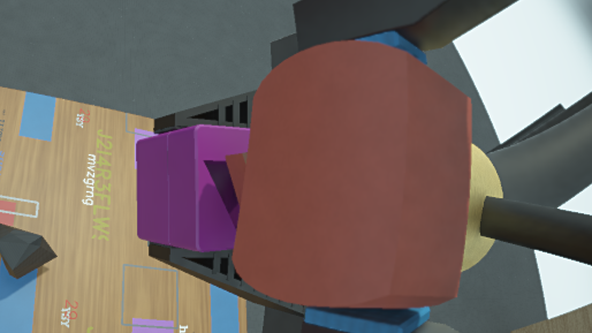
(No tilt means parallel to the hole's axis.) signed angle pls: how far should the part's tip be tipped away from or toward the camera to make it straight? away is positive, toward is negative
-4°
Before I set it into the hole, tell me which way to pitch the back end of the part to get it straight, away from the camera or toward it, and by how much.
Away from the camera by 4°
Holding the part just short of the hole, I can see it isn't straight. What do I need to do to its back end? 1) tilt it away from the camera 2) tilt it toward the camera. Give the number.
1
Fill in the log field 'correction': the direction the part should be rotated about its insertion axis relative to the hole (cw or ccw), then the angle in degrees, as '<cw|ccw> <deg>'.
ccw 11
